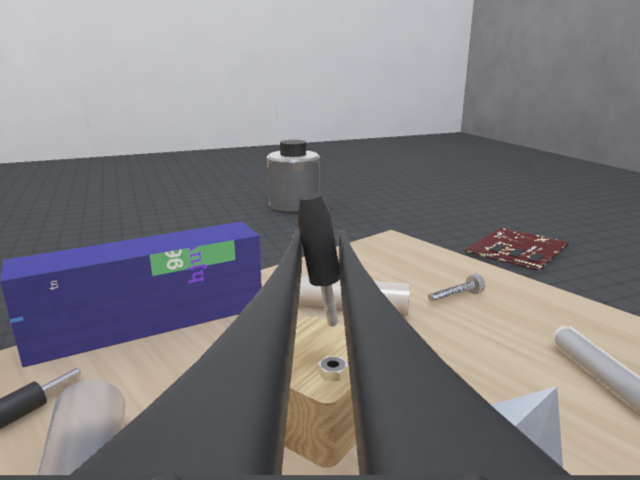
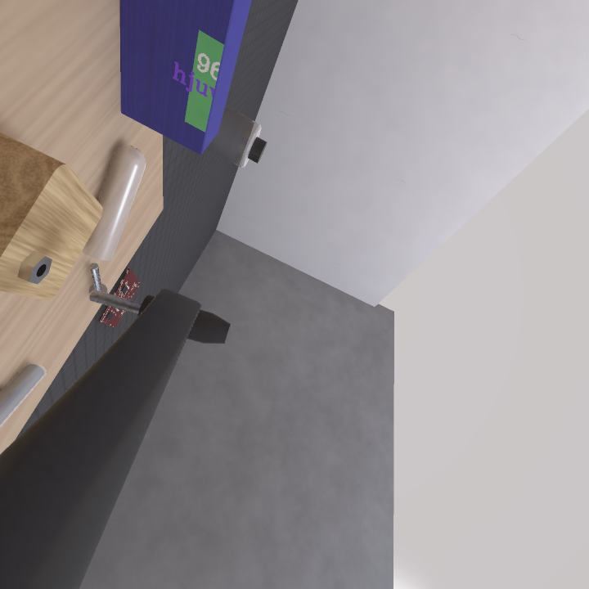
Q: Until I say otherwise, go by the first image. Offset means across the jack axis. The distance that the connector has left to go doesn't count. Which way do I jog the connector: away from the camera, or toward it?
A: away

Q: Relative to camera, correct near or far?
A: Far

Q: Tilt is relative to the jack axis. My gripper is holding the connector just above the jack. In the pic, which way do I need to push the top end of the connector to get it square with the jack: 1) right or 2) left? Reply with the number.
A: 1
